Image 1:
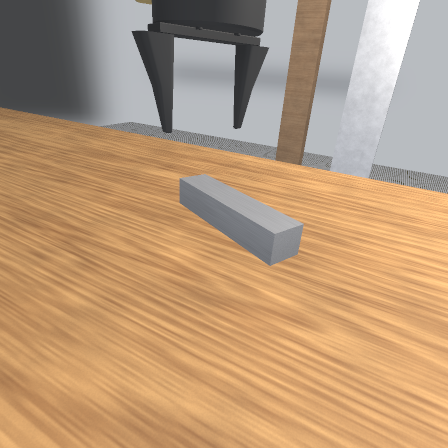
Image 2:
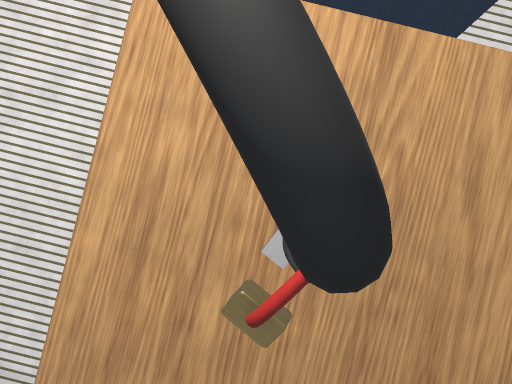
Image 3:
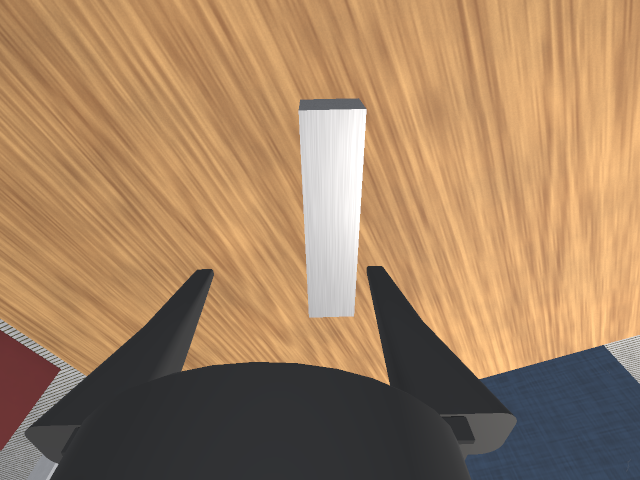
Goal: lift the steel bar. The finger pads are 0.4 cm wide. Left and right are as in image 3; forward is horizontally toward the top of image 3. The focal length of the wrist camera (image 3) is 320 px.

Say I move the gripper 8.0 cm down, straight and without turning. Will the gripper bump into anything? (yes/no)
yes
